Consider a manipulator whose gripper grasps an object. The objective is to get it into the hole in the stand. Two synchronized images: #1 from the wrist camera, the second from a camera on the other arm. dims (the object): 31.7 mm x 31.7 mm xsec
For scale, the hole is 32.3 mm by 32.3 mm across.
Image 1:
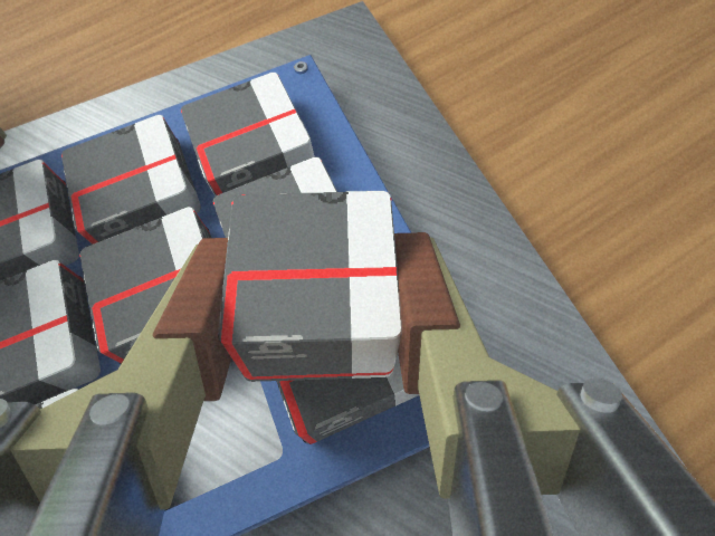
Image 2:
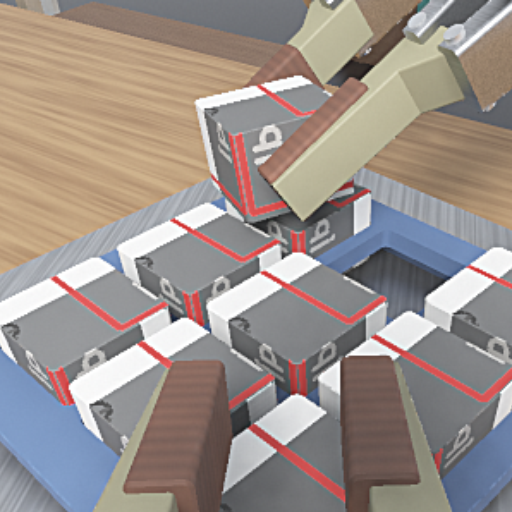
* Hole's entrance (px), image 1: [200, 419]
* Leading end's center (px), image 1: [318, 311]
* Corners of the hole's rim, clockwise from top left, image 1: [123, 385], [244, 334], [285, 456], [150, 517]
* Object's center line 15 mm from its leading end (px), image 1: [314, 280]
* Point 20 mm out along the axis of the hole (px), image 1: [164, 402]
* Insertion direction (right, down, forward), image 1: [0.09, 0.44, 0.90]
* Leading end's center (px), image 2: [281, 187]
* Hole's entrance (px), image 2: [393, 272]
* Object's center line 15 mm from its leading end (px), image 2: [273, 133]
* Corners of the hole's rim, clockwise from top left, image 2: [311, 274], [386, 228], [474, 270], [402, 324]
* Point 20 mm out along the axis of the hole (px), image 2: [397, 207]
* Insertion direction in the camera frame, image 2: [0.01, 0.69, 0.73]
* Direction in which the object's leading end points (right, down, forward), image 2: [0.08, 0.73, 0.68]
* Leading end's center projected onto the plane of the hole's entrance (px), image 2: [285, 235]
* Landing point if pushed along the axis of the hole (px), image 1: [328, 333]
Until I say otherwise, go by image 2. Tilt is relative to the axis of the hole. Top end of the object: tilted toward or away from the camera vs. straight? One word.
away
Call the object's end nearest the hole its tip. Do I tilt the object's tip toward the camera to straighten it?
No.
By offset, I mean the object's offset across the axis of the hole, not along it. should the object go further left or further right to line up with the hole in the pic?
further right
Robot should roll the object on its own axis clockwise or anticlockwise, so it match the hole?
anticlockwise
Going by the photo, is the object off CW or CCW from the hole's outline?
It's off 21° CW.
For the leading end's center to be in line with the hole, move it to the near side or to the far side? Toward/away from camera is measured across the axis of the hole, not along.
Near side
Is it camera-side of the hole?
No.
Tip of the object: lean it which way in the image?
Left
